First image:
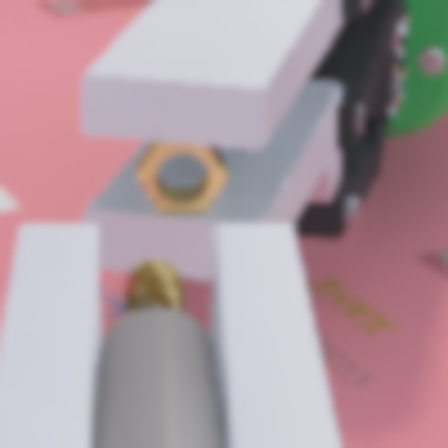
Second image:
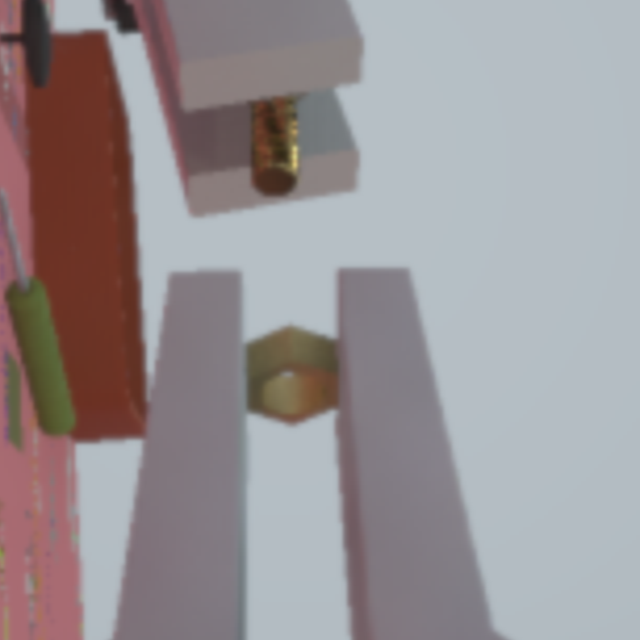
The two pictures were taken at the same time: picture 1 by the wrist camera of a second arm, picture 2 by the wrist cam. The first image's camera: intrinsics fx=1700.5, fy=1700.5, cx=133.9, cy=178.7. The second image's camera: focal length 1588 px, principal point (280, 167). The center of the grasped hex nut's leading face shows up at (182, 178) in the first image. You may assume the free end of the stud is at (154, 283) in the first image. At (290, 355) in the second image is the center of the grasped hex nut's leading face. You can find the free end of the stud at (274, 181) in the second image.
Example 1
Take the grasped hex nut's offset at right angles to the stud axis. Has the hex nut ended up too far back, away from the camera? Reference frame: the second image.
No

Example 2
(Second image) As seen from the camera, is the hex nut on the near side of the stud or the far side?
near
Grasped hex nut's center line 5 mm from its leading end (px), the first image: (181, 164)
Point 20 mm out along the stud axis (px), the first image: (152, 216)
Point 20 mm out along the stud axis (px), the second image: (277, 307)
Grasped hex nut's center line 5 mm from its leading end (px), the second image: (292, 393)
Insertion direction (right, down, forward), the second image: [-0.02, -0.70, 0.71]
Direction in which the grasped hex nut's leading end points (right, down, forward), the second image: [-0.05, -0.70, 0.71]
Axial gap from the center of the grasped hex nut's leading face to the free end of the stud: 30.1 mm
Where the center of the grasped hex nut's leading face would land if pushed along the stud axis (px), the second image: (284, 159)
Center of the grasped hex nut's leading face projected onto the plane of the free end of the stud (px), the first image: (190, 273)
